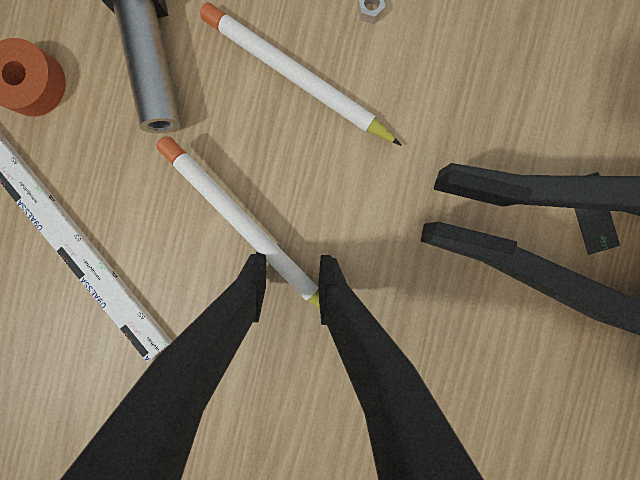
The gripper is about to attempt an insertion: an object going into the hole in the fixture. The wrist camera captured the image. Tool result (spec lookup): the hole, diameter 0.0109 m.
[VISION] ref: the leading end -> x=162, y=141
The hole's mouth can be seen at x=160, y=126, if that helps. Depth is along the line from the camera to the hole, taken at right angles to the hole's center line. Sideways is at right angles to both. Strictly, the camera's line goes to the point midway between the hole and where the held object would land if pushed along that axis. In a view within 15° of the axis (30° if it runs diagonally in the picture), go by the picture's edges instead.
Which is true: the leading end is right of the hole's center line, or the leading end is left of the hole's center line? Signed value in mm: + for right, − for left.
-0.4
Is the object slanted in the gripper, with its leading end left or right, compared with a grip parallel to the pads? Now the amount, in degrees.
Left, 47°
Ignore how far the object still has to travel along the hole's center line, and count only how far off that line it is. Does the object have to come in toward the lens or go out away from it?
out
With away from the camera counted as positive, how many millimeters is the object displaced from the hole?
-4.0 mm
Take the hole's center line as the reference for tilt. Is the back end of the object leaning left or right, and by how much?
Right, 30°
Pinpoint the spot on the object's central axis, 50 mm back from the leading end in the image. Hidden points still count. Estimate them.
x=231, y=211
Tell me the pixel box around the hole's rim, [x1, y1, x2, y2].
[149, 121, 171, 130]
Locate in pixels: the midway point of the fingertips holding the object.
x=292, y=271
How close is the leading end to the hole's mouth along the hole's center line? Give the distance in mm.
9.9 mm
